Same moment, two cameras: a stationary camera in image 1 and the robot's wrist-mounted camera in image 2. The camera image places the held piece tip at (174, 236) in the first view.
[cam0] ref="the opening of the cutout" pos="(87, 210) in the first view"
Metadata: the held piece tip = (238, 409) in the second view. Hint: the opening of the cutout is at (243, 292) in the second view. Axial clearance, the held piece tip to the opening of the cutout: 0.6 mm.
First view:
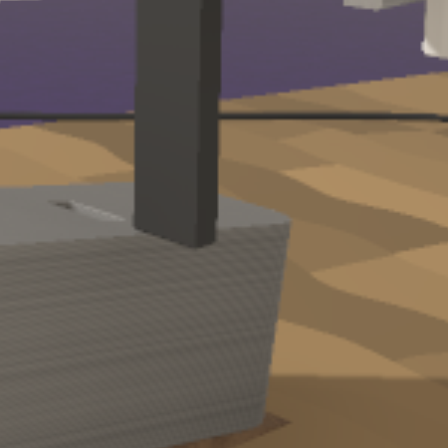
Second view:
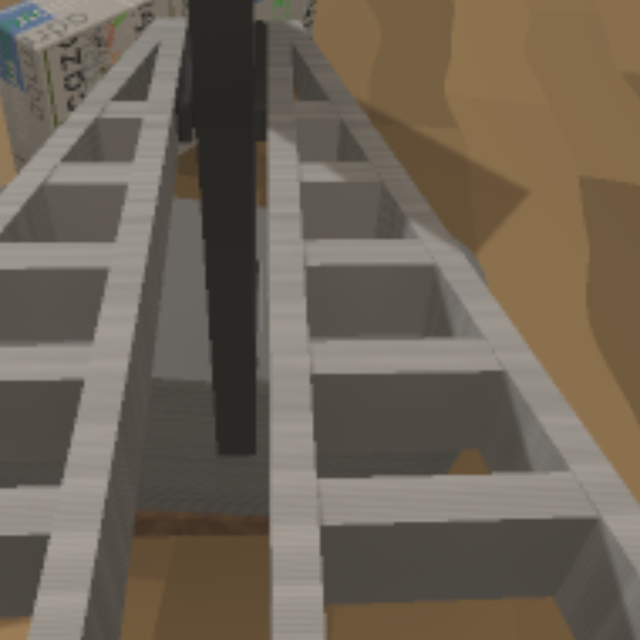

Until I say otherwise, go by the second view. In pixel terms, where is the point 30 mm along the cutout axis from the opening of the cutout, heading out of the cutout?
(271, 175)
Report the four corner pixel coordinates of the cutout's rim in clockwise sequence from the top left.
(227, 257), (259, 260), (259, 330), (224, 327)
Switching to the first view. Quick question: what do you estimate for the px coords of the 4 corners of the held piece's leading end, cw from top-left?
(137, 230), (154, 224), (213, 243), (195, 249)
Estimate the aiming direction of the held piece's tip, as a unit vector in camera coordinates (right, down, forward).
[0.01, 0.98, 0.20]
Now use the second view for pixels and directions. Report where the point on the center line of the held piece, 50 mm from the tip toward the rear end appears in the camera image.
(230, 182)
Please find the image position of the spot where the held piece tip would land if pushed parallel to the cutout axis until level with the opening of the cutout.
(237, 411)
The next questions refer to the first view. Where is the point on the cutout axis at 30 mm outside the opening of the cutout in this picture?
(105, 67)
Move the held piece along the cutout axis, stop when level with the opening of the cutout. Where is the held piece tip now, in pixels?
(174, 239)
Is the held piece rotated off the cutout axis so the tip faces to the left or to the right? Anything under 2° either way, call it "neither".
right
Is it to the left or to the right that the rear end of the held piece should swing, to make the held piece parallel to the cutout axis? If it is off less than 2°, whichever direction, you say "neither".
right
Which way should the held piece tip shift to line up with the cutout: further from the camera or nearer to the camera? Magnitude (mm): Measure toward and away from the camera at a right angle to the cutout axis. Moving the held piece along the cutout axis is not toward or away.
further, 16.6 mm
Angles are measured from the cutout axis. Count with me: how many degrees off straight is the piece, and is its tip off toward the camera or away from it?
7.4 degrees, away from the camera.
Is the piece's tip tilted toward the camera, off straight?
No.
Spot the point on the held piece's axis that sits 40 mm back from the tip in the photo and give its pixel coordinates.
(178, 33)
